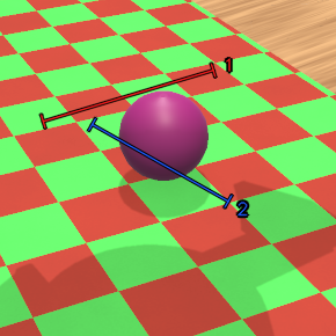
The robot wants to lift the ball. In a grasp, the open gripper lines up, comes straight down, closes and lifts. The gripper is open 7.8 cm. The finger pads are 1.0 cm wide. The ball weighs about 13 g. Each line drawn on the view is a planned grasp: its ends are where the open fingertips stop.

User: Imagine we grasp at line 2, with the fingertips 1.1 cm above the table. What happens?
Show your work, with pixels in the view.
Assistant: Open fingertips: (92, 124) and (228, 201)
Way in: clear.
The fingers overlap it by 2.4 cm from their tips.
Width at the pads: 3.3 cm
Once gripped, the pads press on it about 10° from head-on.
Weight: about 13 g
Center of mass: (163, 135), 0.7 cm horizontally from the middle of where it's gripped
The pads can hold that.
Answer: It's held firmly, and lifts cleanly.
